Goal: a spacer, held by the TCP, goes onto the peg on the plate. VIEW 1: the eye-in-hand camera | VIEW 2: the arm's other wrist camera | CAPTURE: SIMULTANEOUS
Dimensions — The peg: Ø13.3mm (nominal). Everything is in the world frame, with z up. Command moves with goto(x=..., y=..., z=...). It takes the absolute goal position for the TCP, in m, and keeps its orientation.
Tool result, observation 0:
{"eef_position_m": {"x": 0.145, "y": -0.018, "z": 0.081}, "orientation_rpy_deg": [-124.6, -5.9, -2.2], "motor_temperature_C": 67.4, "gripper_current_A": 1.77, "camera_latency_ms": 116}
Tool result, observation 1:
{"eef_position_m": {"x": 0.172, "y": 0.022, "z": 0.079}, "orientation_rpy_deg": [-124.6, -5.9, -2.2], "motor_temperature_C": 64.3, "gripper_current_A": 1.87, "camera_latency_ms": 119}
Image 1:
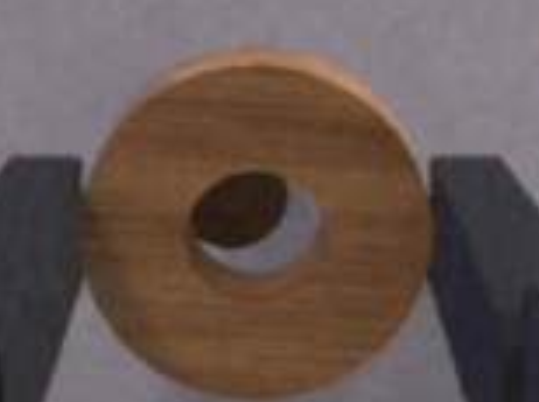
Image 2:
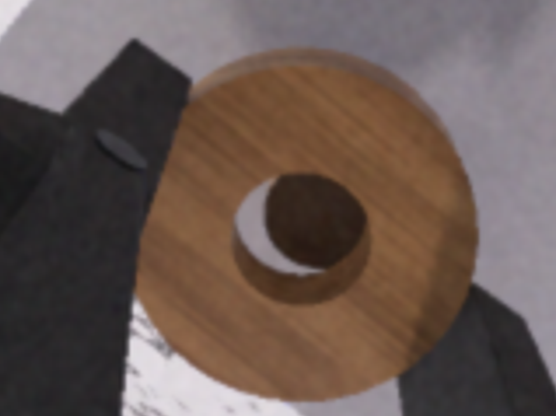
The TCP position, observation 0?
{"x": 0.145, "y": -0.018, "z": 0.081}
